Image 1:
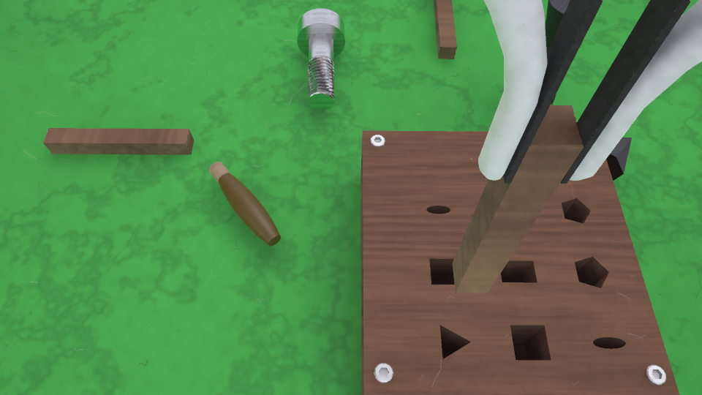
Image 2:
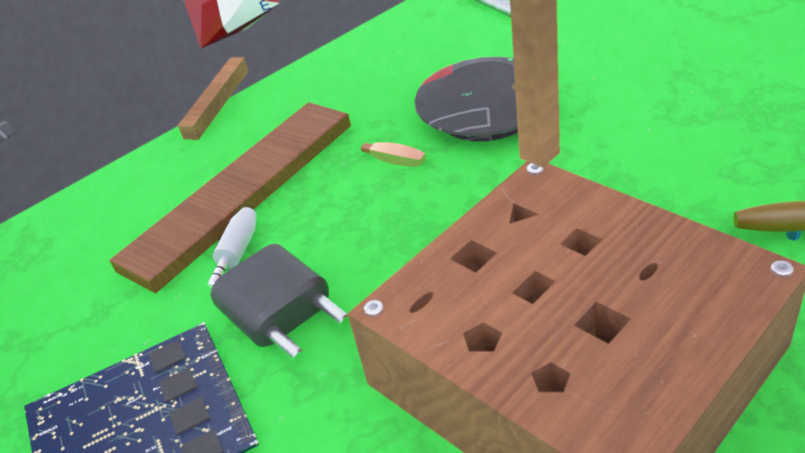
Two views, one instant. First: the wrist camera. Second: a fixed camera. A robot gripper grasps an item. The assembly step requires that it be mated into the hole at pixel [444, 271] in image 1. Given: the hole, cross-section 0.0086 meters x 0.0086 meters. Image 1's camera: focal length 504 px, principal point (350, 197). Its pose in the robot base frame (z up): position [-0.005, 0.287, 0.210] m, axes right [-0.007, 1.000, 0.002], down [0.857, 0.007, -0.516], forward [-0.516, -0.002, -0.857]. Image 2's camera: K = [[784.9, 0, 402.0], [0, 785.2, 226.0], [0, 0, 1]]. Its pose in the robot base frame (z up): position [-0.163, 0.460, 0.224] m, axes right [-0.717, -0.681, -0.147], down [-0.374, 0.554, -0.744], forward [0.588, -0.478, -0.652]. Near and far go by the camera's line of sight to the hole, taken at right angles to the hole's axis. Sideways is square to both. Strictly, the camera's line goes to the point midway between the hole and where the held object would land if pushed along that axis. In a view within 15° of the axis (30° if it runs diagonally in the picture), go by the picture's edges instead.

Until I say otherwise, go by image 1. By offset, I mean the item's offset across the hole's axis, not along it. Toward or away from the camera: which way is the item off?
Toward the camera
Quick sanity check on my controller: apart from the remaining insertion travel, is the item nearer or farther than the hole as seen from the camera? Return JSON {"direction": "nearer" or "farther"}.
{"direction": "nearer"}
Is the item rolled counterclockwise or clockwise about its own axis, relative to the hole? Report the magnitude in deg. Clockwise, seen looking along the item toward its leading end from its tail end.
0 deg
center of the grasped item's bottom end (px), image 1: (469, 278)
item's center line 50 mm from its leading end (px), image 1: (529, 165)
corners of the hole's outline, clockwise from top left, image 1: (429, 258), (456, 258), (459, 284), (431, 284)
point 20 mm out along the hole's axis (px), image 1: (456, 242)
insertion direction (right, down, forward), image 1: [0.00, 0.52, 0.86]
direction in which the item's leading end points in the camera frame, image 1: [0.00, 0.52, 0.86]
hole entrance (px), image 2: (580, 241)
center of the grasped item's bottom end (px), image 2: (539, 156)
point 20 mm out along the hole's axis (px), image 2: (581, 188)
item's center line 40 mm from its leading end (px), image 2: (534, 26)
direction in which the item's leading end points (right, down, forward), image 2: [0.15, 0.74, 0.65]
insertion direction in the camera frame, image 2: [0.15, 0.74, 0.65]
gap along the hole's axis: 26.3 mm
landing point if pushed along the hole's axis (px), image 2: (542, 226)
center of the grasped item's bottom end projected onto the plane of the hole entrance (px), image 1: (451, 311)
